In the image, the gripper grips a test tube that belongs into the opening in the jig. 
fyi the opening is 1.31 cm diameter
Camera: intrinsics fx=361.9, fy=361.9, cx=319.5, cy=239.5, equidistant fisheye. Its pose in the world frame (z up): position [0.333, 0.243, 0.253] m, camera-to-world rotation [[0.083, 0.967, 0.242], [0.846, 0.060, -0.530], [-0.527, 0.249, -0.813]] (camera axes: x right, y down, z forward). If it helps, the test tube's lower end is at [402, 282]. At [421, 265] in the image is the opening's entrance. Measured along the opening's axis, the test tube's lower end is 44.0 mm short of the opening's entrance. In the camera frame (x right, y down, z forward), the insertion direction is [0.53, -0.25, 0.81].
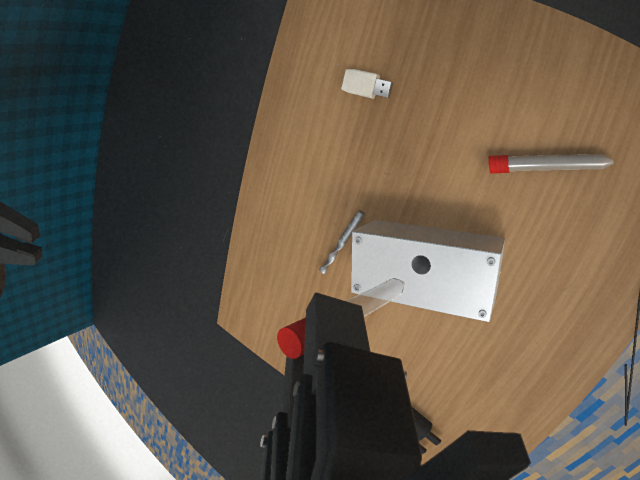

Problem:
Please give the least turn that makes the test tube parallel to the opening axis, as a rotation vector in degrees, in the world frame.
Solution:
[-8, 5, 0]

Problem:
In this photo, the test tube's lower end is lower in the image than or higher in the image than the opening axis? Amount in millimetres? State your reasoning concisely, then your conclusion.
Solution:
Tip at [402, 282], opening at [421, 265]
Gap along the axis ≈ 44.0 mm
Pushed straight in, it lands at [425, 258]
Its miss has a component of 7.1 px toward the top of the picture
Scale that way ≈ 1.47 px/mm
Offset = 7.1 / 1.47 = 4.8 mm
Answer: 4.8 mm higher

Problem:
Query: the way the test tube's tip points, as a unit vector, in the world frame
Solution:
[0.08, 0.13, -0.99]

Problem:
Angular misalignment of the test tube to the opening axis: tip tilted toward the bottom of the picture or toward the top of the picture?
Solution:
Down

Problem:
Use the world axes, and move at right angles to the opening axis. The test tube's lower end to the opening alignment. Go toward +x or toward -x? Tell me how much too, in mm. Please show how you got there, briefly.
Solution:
Move to the right ≈ -2.5 mm, along [0.10, 1.00, 0.00]
Move toward the bottom of the picture ≈ 4.8 mm, along [1.00, -0.10, 0.00]
x: -2.5 × 0.1 + 4.8 × 1.0 = 4.6 mm
Answer: 4.6 mm +x

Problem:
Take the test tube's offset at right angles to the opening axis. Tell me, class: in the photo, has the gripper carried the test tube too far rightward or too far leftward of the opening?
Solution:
It has carried it too far rightward.

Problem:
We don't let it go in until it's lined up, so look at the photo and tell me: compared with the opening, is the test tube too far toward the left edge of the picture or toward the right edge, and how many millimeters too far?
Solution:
Toward the right edge, 2.5 mm

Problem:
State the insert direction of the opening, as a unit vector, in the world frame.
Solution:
[0.00, 0.00, -1.00]
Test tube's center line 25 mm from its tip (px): [378, 296]
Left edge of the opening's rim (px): [411, 263]
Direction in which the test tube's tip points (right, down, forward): [0.64, -0.16, 0.75]
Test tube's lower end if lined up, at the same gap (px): [397, 290]
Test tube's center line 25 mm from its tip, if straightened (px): [384, 301]
